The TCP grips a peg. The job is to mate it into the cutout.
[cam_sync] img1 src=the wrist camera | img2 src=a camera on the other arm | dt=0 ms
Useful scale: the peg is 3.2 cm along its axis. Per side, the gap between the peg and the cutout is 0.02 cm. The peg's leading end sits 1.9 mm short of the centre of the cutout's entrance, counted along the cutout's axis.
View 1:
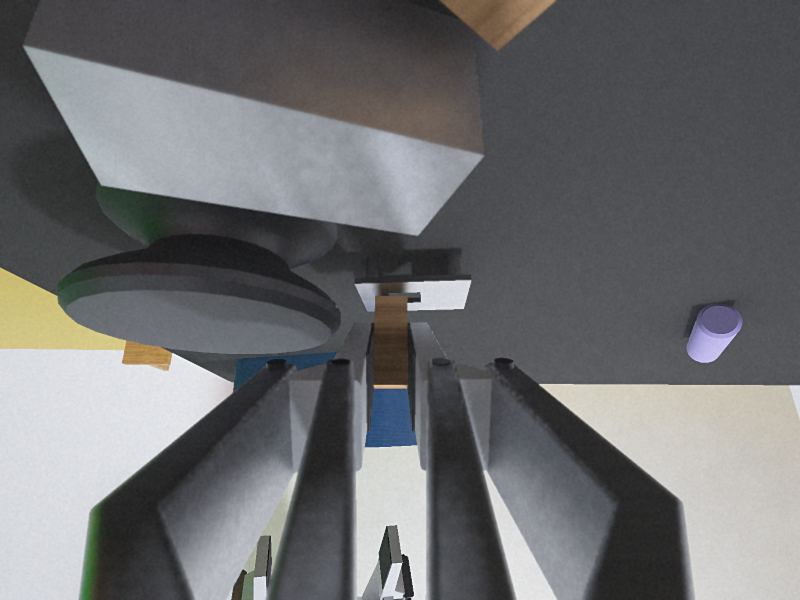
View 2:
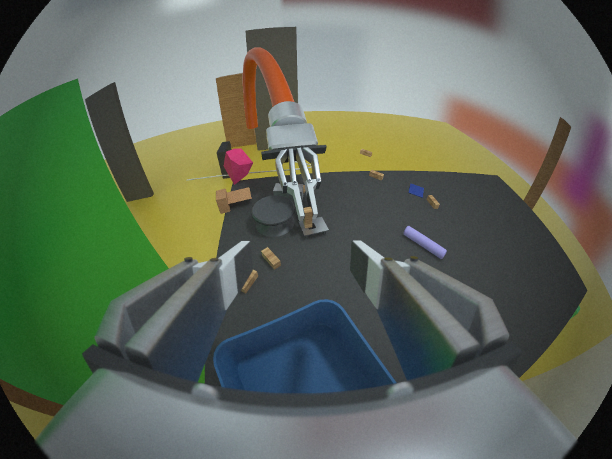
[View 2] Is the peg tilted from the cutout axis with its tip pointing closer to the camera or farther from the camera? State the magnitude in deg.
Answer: farther, 1 deg
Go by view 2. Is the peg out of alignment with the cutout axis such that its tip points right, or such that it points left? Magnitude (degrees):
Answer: 0 deg
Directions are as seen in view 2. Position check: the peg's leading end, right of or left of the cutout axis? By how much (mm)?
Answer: left, 6 mm
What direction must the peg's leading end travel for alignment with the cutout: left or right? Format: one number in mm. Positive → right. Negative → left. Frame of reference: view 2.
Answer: 6
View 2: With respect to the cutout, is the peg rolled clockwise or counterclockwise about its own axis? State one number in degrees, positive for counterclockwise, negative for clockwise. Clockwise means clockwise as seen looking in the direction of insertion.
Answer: -5
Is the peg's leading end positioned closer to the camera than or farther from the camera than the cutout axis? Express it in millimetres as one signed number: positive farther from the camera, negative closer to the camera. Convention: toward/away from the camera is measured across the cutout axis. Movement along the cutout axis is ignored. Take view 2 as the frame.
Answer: 1
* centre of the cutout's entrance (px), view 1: [405, 297]
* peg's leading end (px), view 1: [391, 300]
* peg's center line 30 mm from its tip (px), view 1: [390, 379]
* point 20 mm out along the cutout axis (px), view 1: [405, 348]
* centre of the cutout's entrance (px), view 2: [311, 226]
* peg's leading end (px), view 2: [307, 224]
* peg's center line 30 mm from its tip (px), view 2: [307, 211]
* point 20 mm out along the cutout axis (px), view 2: [311, 217]
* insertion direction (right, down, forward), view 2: [0.01, 0.71, 0.71]
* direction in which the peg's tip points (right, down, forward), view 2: [0.01, 0.69, 0.73]
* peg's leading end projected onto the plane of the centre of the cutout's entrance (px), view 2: [307, 225]
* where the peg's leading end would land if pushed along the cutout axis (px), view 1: [391, 296]
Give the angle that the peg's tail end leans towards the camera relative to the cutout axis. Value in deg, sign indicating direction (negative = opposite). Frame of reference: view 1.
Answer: -1
